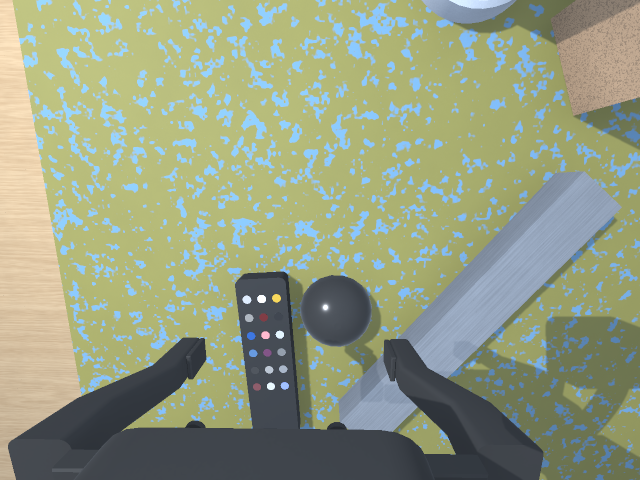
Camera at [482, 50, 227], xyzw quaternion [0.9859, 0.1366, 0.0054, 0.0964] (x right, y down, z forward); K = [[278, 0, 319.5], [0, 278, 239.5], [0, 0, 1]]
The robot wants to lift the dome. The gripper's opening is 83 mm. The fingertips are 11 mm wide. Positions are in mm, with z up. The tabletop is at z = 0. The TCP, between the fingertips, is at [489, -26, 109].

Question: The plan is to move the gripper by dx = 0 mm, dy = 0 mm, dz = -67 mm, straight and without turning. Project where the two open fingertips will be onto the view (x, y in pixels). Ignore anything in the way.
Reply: [245, 294] and [363, 294]

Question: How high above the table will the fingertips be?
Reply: 43 mm

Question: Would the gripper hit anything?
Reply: No.
